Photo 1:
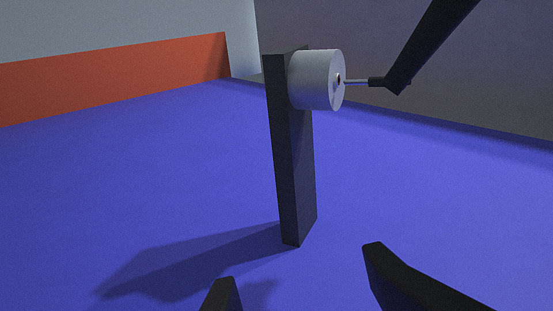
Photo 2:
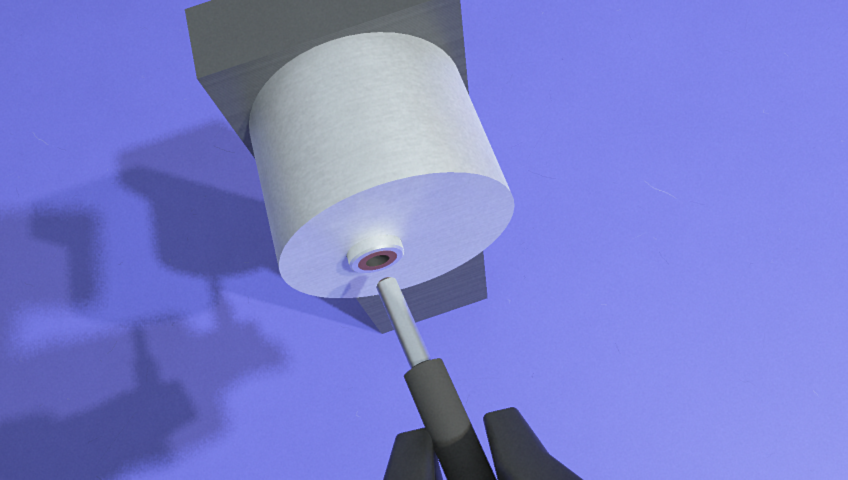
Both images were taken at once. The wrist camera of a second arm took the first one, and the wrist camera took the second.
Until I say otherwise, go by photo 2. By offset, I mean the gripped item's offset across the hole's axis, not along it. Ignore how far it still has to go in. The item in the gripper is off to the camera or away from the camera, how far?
Away from the camera, 2 mm.

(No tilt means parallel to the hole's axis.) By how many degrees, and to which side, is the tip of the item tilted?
6.3° to the left

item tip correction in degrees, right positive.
6.3

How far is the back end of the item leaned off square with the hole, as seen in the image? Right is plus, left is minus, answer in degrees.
6.3°
